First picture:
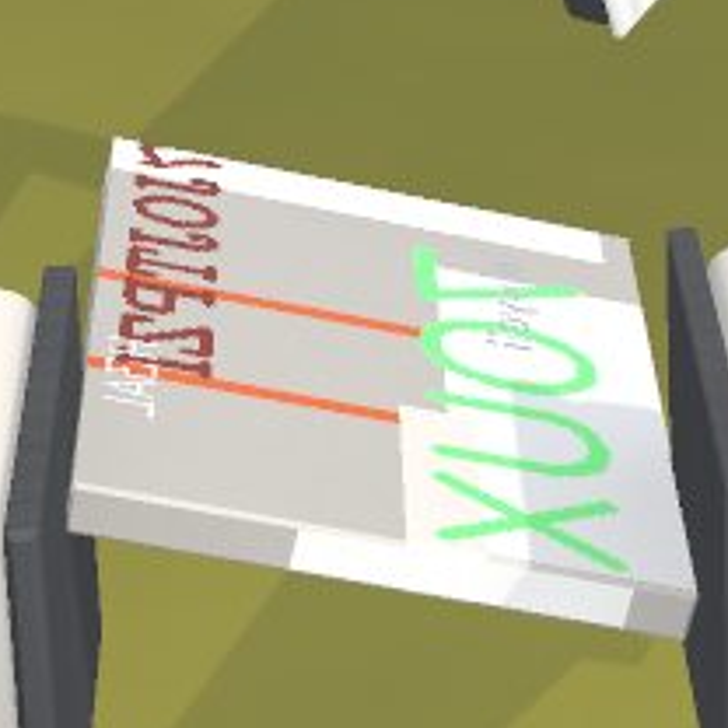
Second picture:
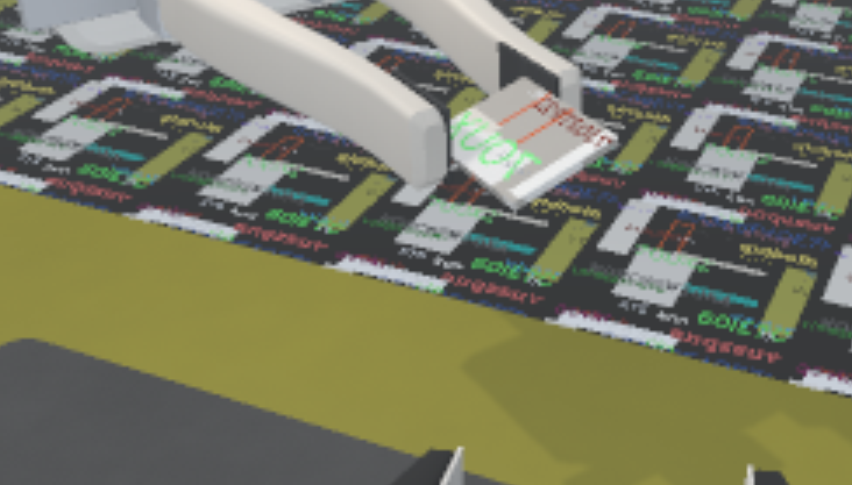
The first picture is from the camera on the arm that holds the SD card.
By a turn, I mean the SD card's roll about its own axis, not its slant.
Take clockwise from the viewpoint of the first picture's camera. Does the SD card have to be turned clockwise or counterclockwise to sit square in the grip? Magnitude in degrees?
16° counterclockwise
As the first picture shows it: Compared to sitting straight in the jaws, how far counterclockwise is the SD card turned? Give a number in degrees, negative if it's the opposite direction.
-16
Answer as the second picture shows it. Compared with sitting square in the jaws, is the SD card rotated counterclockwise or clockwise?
Counterclockwise
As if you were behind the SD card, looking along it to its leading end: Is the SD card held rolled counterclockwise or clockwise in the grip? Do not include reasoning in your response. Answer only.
Clockwise
